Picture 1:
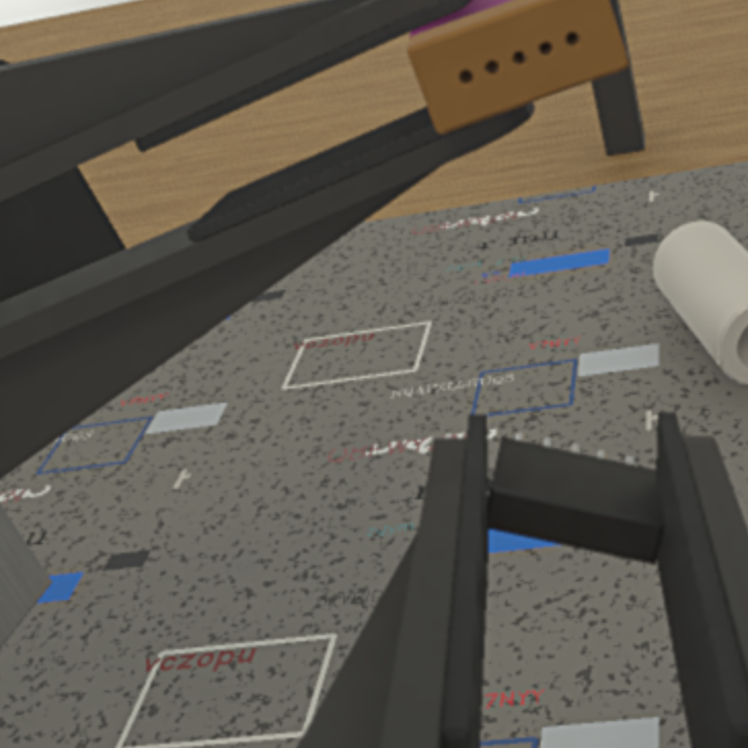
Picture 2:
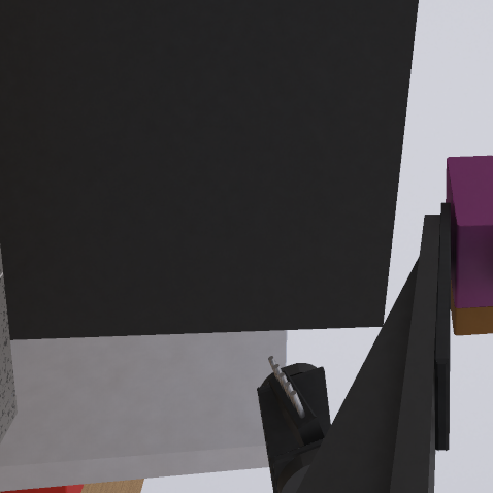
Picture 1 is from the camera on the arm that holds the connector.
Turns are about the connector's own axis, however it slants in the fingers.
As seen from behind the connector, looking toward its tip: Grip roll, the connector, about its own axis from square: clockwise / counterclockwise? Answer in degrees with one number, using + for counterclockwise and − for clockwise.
-12

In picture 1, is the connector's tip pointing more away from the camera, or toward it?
away

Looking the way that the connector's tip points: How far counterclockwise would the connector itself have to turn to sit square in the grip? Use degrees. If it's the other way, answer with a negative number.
+12
